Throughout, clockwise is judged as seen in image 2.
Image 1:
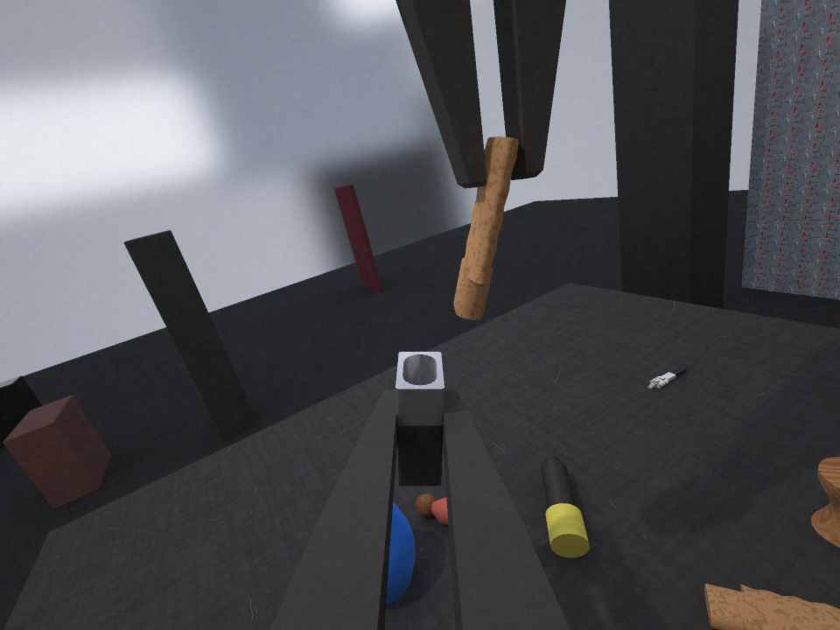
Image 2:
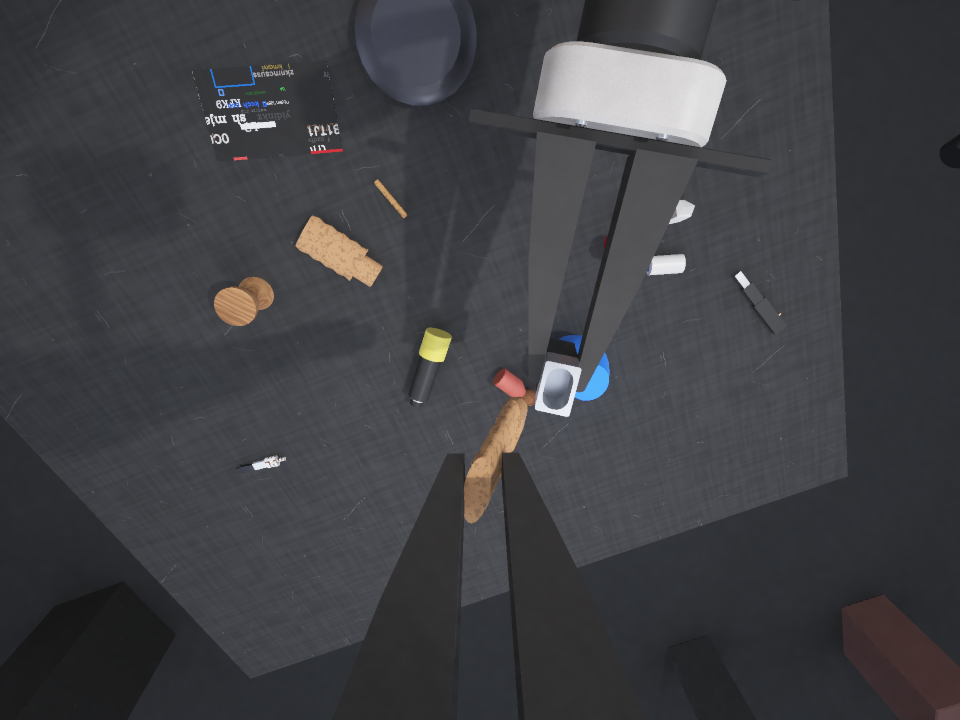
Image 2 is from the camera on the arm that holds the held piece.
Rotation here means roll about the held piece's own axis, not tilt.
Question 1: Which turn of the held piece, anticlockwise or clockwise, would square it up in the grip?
anticlockwise
